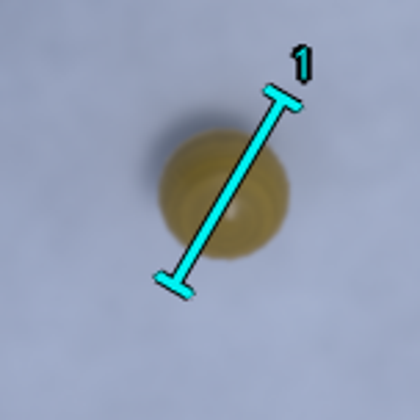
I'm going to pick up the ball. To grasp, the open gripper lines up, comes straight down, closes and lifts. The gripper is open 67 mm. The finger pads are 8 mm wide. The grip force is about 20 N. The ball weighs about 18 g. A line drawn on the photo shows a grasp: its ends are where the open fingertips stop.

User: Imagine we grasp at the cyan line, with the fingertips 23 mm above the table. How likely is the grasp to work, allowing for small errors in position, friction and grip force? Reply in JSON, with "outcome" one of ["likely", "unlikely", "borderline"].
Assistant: {"outcome": "likely"}
